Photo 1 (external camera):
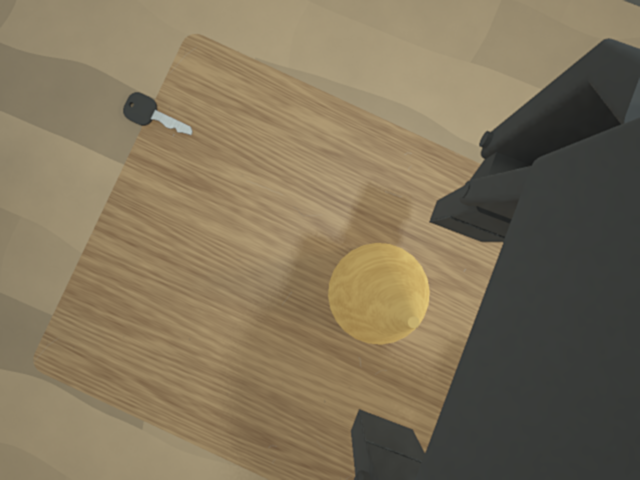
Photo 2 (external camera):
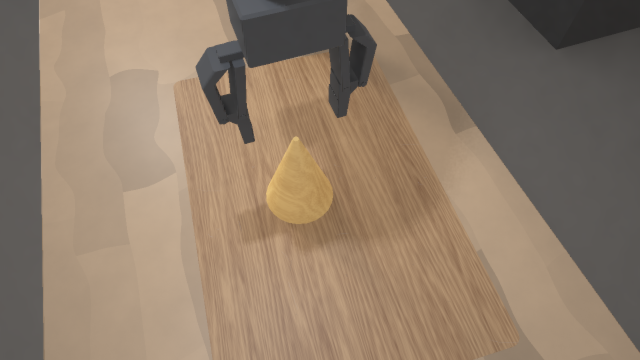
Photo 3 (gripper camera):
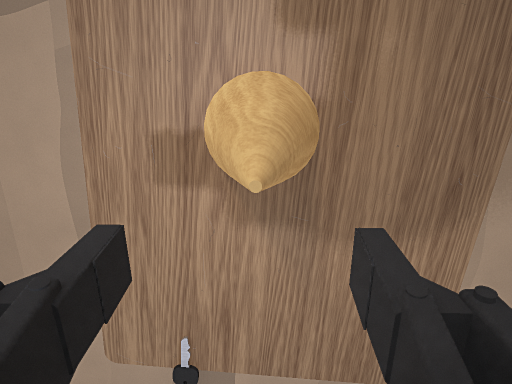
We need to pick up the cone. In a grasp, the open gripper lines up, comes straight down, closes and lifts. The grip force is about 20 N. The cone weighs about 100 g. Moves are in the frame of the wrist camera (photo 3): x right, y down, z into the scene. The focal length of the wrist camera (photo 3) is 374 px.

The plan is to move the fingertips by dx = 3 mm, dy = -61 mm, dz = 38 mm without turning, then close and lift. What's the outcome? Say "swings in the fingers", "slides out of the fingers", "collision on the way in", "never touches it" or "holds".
never touches it
